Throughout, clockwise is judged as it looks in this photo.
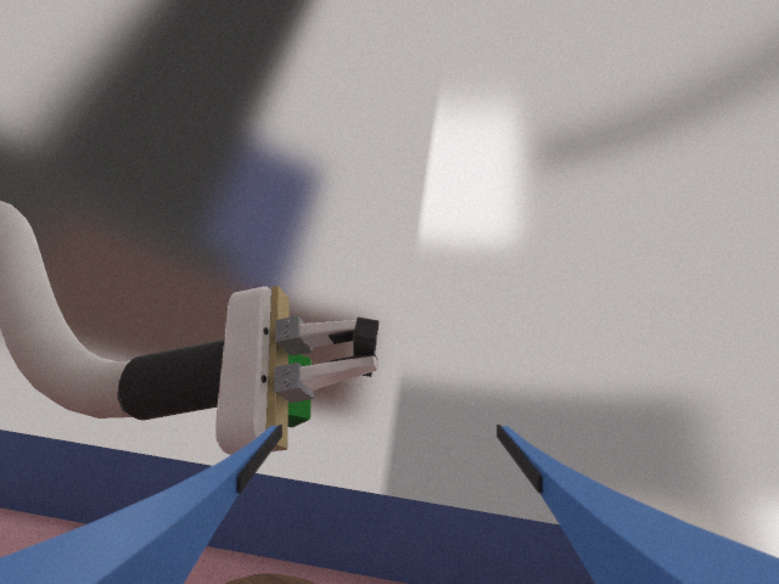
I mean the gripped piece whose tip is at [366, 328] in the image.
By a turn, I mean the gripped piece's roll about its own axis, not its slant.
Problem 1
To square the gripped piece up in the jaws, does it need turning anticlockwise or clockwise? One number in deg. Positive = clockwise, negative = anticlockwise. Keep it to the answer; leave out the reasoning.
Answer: -16
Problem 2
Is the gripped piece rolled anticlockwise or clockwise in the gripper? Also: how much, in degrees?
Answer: clockwise, 16 degrees
